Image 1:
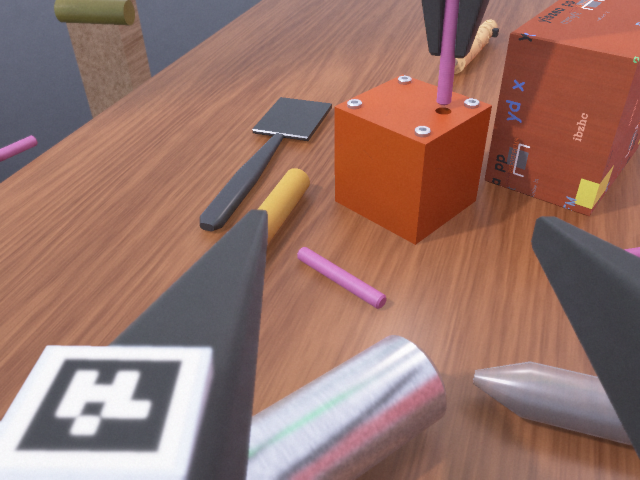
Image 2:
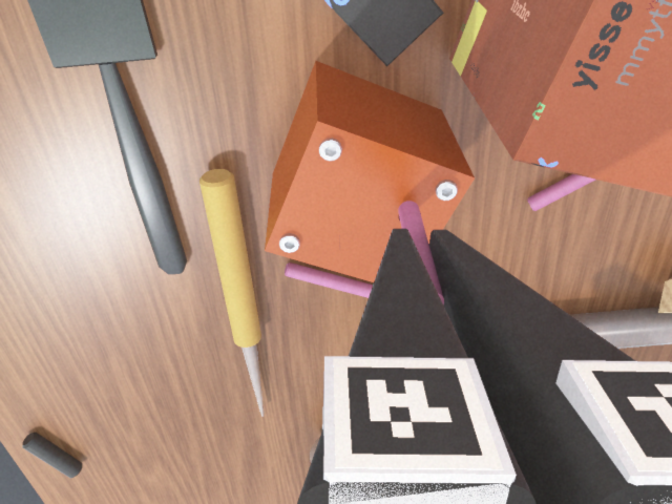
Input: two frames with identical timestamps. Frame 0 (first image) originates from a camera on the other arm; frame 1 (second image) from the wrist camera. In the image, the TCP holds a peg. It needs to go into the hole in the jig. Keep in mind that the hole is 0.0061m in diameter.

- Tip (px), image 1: (443, 103)
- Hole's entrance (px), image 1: (443, 110)
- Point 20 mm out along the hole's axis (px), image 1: (449, 59)
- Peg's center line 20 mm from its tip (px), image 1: (448, 50)
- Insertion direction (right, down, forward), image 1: [0.03, 0.79, 0.61]
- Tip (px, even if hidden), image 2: (408, 208)
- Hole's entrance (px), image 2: (409, 215)
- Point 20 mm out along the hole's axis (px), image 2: (421, 261)
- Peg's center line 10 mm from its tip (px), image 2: (413, 228)
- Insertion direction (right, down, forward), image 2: [-0.04, -0.60, 0.80]
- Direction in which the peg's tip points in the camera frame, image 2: [-0.01, -0.56, 0.83]
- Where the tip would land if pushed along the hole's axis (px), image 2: (407, 205)
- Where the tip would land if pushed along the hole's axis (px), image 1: (443, 107)
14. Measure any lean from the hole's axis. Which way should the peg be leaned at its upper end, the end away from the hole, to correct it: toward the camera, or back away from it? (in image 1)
Toward the camera
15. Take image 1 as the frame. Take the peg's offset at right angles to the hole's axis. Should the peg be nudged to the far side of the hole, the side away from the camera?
No
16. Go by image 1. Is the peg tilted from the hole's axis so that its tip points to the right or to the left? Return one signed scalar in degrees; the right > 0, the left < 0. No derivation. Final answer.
1
